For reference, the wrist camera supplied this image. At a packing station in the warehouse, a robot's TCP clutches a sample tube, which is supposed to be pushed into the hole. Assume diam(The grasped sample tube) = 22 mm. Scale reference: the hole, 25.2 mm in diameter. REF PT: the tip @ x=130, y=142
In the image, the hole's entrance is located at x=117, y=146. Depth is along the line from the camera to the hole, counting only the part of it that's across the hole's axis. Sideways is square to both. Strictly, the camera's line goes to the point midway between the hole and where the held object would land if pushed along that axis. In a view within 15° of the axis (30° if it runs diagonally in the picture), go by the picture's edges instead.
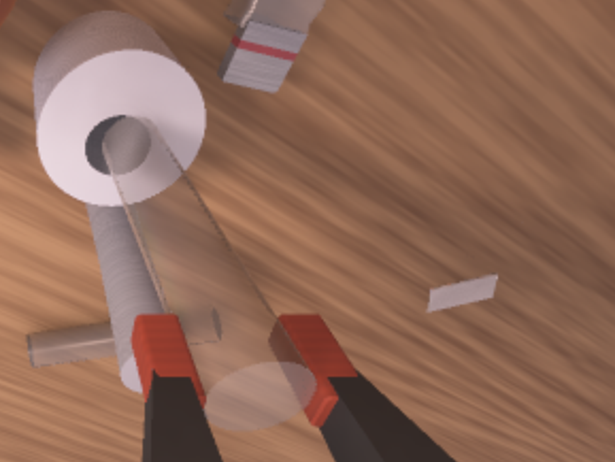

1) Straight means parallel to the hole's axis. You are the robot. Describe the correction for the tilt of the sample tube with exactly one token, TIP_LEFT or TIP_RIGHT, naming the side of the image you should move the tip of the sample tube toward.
TIP_RIGHT
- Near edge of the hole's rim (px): x=106, y=118
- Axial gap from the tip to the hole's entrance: 0.9 mm
